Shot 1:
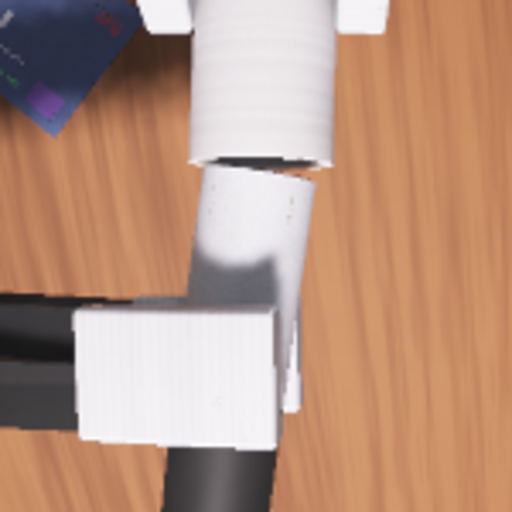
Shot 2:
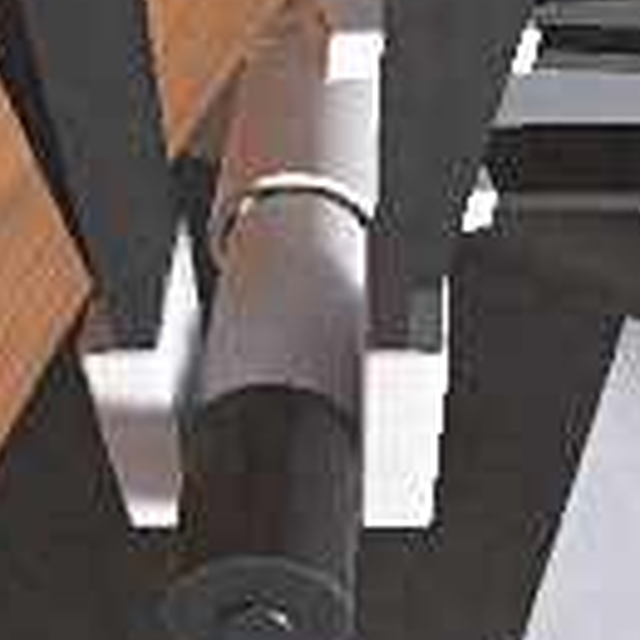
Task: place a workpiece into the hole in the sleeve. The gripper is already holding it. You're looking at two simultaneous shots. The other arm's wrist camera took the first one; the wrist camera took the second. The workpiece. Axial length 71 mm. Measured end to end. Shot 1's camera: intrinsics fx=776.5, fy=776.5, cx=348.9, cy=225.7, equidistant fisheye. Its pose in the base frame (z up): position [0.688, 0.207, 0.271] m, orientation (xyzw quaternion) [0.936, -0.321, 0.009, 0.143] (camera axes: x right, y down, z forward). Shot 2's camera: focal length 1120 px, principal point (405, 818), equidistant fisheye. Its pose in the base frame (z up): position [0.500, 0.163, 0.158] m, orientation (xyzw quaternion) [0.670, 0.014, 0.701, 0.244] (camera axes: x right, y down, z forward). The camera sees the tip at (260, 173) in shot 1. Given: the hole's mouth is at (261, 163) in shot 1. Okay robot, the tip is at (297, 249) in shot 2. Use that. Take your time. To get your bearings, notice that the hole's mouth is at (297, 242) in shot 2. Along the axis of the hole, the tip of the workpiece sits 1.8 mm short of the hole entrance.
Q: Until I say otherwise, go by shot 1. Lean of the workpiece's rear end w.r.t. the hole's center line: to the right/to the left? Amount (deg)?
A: 7° left
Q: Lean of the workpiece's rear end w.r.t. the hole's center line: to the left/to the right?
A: left
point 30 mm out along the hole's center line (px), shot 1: (258, 325)
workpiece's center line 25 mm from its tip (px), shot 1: (241, 306)
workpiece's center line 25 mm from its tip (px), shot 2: (284, 353)
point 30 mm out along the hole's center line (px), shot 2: (280, 388)
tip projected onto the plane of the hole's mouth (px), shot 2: (298, 242)
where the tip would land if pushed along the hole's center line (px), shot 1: (260, 163)
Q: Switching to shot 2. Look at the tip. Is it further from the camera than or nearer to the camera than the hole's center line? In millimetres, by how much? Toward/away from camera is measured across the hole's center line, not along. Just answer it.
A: 0.1 mm nearer
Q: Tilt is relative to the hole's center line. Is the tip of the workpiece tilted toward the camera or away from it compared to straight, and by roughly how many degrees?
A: Away from the camera, 7°
